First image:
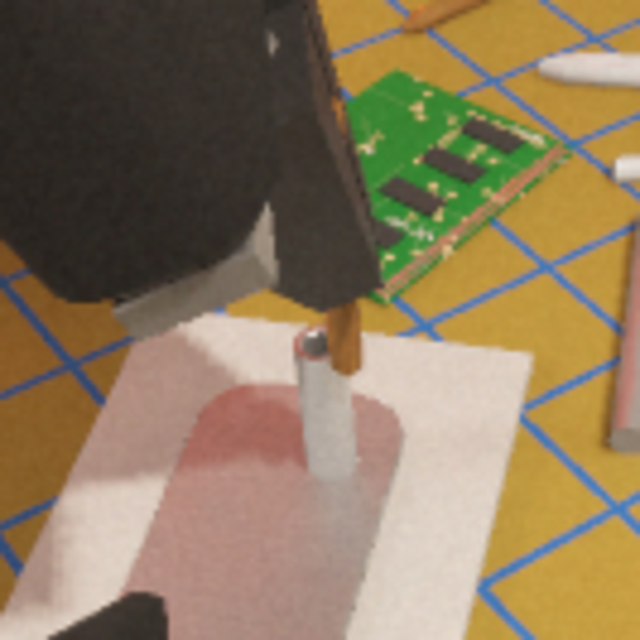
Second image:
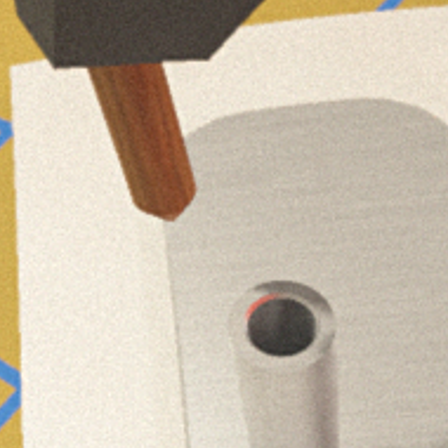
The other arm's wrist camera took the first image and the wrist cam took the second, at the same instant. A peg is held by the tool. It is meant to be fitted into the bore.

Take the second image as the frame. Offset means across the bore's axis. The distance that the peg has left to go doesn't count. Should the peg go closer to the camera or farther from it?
Closer
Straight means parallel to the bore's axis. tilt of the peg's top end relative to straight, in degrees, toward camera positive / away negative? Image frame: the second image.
-2.6°
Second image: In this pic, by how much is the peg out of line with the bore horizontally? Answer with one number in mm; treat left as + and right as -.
+7.3 mm
